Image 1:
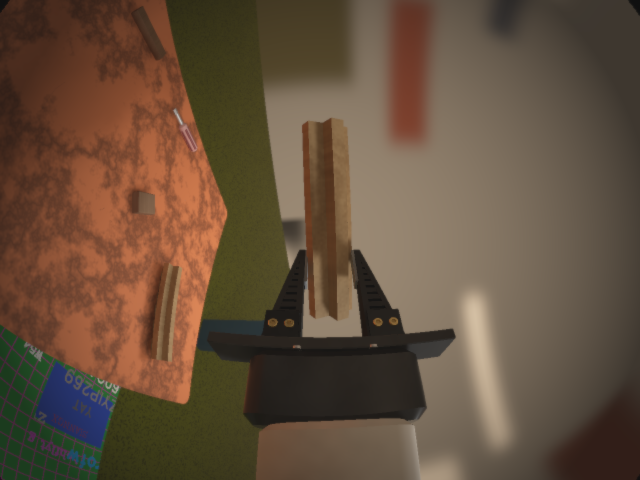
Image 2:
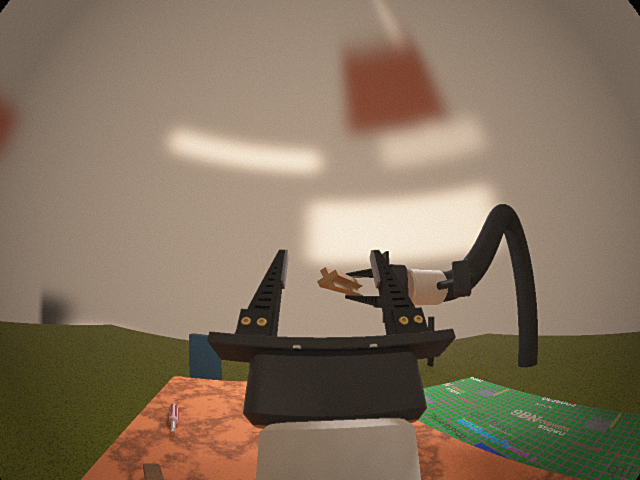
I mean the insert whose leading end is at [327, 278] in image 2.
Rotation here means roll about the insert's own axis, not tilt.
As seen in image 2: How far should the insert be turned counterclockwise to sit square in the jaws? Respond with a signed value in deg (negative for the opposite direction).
-29
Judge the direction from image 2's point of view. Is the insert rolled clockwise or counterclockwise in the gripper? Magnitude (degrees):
29° counterclockwise
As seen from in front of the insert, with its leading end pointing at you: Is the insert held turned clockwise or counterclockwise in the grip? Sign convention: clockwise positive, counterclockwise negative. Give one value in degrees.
-29
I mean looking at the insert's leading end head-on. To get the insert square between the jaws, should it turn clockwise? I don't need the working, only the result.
yes
